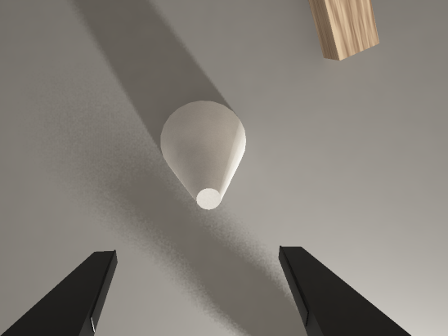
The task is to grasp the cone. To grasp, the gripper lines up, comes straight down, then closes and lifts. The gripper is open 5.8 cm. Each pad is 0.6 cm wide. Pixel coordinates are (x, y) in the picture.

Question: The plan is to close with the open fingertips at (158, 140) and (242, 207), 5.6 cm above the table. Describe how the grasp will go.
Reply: It's held firmly, and lifts cleanly.
